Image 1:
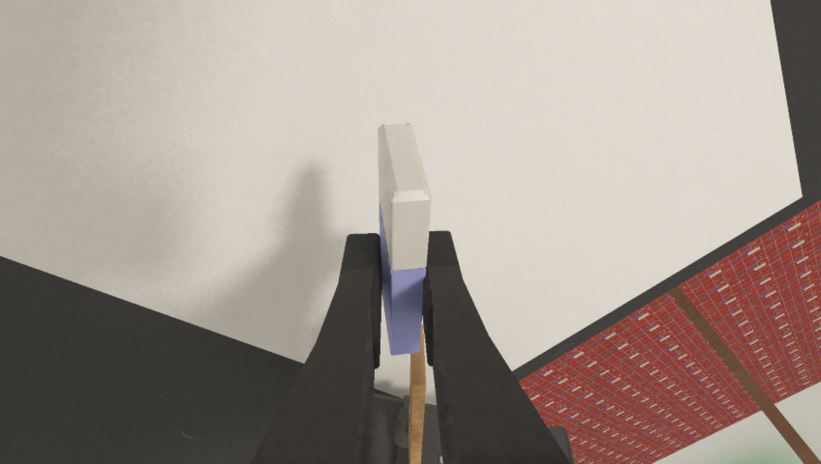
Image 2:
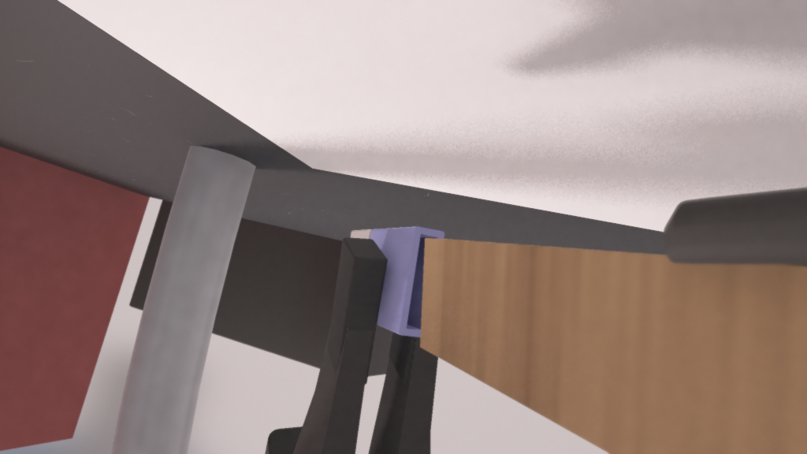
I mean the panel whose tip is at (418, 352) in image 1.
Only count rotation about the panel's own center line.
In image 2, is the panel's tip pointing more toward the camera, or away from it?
away
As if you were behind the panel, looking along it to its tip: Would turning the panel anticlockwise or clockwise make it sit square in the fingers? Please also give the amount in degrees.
9 degrees anticlockwise
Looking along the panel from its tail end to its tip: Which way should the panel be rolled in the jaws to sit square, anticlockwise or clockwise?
anticlockwise
